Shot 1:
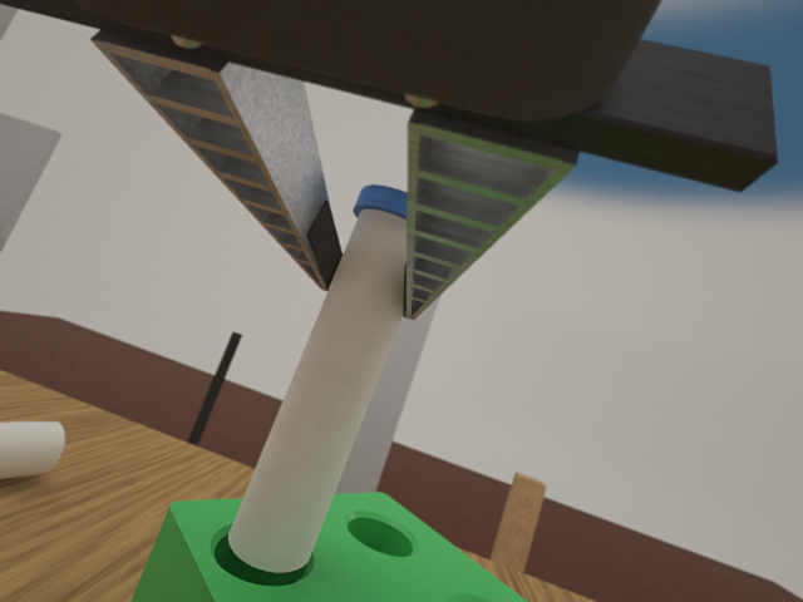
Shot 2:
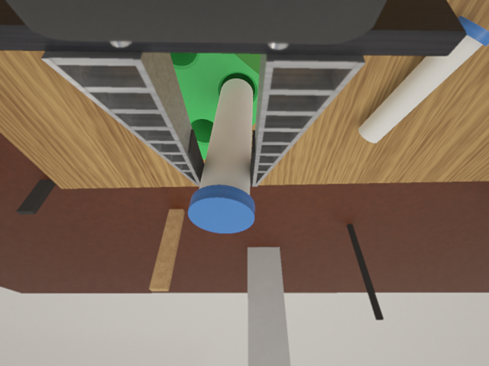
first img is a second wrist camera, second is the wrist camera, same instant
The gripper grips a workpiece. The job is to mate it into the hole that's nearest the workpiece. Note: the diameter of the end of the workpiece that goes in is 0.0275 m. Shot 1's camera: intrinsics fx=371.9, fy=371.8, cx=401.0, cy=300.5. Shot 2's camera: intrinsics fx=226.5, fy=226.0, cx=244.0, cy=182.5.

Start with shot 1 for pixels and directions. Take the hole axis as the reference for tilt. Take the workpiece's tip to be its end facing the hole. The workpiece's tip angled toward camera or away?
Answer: away

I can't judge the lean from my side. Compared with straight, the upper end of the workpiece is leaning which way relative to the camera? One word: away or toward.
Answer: toward

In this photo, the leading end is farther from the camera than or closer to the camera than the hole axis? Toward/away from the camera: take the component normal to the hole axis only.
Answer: farther

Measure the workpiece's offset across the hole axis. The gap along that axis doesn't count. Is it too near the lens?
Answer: No

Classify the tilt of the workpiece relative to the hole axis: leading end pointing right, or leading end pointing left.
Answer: left

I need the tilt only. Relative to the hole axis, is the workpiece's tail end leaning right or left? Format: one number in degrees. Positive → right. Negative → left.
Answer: 2

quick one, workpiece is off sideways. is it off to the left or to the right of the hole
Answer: to the right

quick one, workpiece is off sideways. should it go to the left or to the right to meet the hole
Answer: to the left
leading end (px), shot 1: [269, 545]
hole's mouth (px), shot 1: [264, 549]
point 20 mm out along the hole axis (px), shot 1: [287, 487]
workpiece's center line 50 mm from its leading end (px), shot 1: [327, 399]
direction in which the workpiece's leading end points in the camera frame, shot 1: [-0.36, 0.93, -0.11]
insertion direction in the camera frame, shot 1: [-0.33, 0.94, -0.14]
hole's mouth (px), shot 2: [237, 91]
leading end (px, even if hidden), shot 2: [236, 94]
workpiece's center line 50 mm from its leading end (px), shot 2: [232, 129]
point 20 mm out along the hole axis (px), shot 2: [237, 104]
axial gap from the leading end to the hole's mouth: 1 mm
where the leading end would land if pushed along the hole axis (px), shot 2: [236, 93]
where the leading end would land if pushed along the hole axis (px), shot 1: [269, 547]

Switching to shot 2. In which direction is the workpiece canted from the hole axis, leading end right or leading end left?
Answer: right

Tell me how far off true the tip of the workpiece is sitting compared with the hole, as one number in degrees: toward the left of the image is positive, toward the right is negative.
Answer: -2°
